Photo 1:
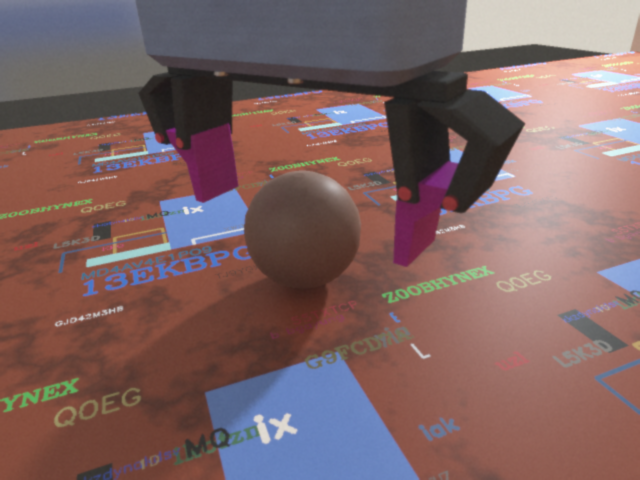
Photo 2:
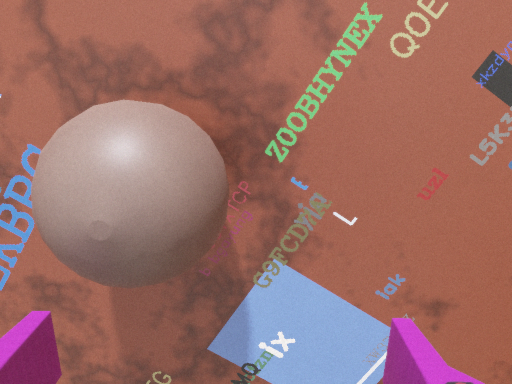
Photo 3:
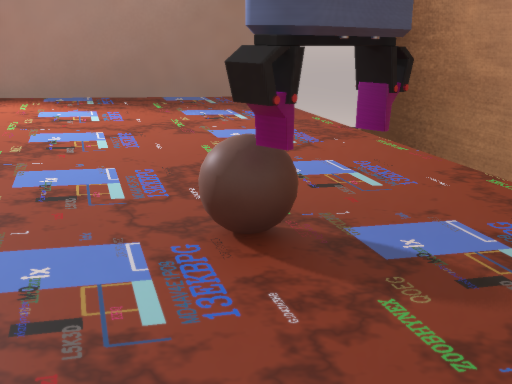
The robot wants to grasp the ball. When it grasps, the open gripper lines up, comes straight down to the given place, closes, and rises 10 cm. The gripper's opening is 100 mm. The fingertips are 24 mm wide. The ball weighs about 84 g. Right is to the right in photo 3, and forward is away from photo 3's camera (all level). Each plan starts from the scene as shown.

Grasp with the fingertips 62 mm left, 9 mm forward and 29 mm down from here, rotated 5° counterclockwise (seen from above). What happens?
It's held firmly, and lifts cleanly.

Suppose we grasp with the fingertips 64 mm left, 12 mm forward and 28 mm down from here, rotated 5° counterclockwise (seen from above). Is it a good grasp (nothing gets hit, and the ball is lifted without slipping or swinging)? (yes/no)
yes

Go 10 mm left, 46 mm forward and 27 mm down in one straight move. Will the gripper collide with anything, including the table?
Yes

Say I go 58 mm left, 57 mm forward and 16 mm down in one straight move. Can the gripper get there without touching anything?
No.
